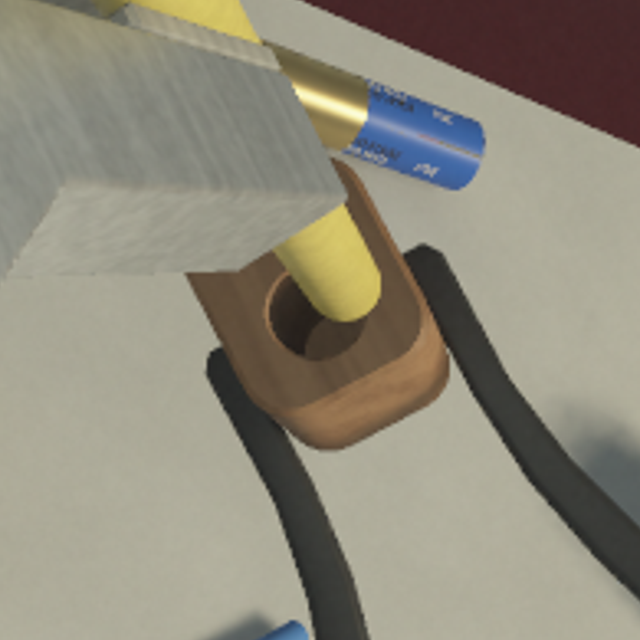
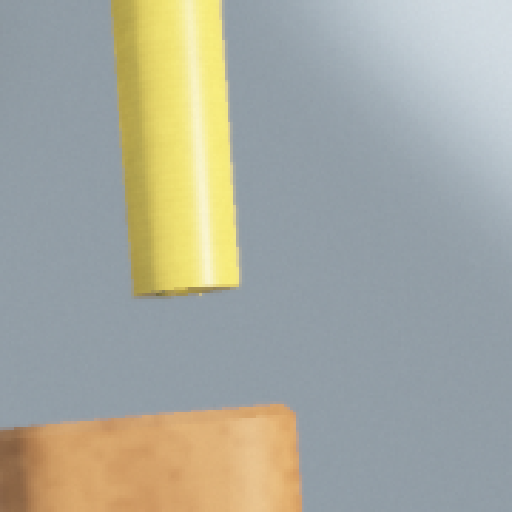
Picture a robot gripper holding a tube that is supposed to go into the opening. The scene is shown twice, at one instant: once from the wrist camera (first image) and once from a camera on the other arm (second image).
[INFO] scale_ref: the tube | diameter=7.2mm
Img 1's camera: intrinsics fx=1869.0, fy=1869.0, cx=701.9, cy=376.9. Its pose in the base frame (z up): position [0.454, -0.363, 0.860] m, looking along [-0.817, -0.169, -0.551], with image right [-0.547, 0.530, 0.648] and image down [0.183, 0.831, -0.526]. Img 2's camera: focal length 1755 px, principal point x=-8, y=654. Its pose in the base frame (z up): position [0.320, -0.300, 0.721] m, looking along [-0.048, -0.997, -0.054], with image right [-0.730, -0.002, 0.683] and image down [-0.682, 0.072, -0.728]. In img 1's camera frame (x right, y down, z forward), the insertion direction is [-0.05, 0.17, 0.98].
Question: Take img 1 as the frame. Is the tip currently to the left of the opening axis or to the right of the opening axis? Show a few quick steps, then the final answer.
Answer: Tip at x=344, y=285, opening at x=316, y=310
Gap along the axis ≈ 8.0 mm
Pushed straight in, it lands at x=354, y=302
Its miss has a component of 38.2 px to the right
Scale that way ≈ 9.89 px/mm
Offset = 38.2 / 9.89 = 3.9 mm
Final answer: right
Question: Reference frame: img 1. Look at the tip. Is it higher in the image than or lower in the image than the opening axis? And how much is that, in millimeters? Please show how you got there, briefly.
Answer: Tip at x=344, y=285, opening at x=316, y=310
Gap along the axis ≈ 8.0 mm
Pushed straight in, it lands at x=354, y=302
Its miss has a component of 8.6 px toward the top of the picture
Scale that way ≈ 9.6 px/mm
Offset = 8.6 / 9.6 = 0.9 mm
Final answer: 0.9 mm higher
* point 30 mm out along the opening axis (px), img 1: x=264, y=239
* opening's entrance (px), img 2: x=138, y=416
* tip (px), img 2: x=186, y=291
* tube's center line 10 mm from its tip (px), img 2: x=175, y=140
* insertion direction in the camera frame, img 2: [0.09, 0.99, 0.13]
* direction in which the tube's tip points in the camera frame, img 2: [0.09, 0.99, 0.13]
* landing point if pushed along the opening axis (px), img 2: x=194, y=411
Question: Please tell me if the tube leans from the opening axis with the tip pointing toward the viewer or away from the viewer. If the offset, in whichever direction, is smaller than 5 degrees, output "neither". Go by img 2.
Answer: neither
